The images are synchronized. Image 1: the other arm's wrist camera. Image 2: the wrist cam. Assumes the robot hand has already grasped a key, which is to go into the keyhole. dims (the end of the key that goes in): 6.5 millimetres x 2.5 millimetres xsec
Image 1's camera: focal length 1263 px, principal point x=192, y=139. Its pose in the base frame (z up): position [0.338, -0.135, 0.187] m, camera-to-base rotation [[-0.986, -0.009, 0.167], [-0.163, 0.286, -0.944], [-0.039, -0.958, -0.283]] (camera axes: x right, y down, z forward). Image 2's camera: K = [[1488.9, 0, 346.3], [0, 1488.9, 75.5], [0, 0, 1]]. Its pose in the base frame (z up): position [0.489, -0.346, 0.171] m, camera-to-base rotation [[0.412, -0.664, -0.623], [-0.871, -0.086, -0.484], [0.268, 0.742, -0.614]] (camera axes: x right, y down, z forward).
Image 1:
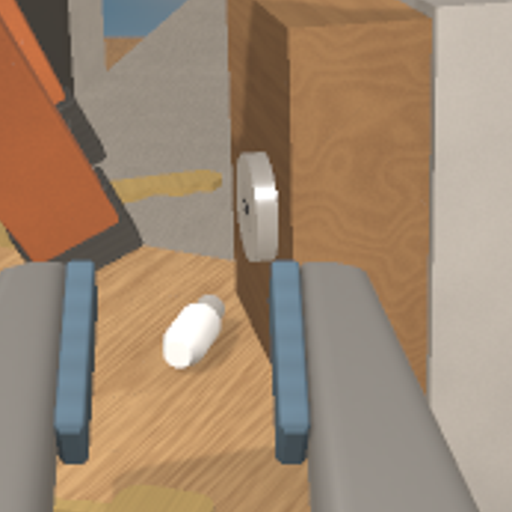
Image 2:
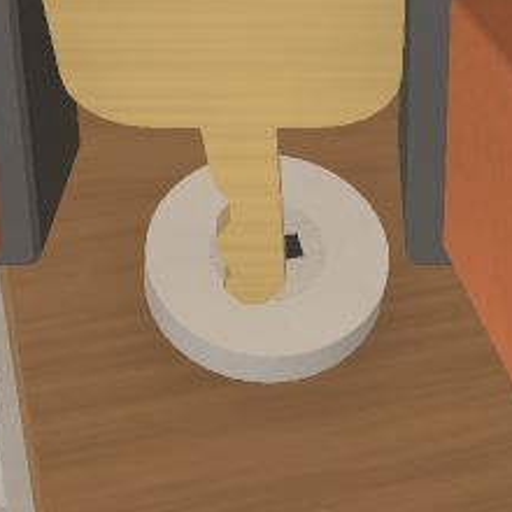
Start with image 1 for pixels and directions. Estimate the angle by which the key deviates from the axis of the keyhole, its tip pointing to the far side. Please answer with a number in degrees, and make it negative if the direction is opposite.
7
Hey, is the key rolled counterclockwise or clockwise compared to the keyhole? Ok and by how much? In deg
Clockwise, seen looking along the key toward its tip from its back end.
clockwise, 16°
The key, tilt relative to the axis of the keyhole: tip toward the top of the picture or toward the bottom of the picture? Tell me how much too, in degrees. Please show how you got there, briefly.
Tip at x=221, y=179
20 mm back along its center line: x=137, y=190
If it were straight, that would be at x=135, y=186
The difference has a component of 3.5 px toward the bottom of the picture
At about 4.39 px/mm, that's 3.5 / 4.39 = 0.8 mm
Its back end leans asin(0.8 / 20) = 2° that way, so its tip points toward the top of the picture
Final answer: up, 2°
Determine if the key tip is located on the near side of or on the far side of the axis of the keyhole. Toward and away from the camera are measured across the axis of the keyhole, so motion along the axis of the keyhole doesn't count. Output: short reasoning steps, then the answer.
Image 1: tip at x=221, y=179, keyhole at x=246, y=207
Image 2: tip at x=253, y=293, keyhole at x=268, y=250
Let g be the gap along the axis, d the offset away from image 1's camera, and s the offset downward in image 1
s ≈ -7.1 mm
In image 1 it looks 5.2 mm out along the axis: 0.98 g + 0.18 d = 5.2
In image 2 it looks -0.8 mm across the axis (right is positive): 0.77 d - 0.63 s = -0.8
Solving: g = 6.6 mm, d = -6.8 mm
Final answer: near side
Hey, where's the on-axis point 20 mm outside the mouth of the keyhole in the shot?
x=163, y=215
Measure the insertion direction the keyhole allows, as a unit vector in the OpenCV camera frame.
[0.99, -0.08, 0.14]
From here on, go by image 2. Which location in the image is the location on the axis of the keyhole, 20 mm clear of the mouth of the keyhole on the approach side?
x=284, y=130
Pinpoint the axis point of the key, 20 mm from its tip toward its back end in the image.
x=242, y=173
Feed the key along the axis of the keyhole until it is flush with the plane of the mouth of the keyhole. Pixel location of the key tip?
x=249, y=329
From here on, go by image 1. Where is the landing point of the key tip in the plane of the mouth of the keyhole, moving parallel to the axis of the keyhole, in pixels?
x=248, y=177
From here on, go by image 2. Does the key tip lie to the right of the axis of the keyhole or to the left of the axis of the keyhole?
left
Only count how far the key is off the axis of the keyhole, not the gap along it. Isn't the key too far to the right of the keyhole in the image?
No
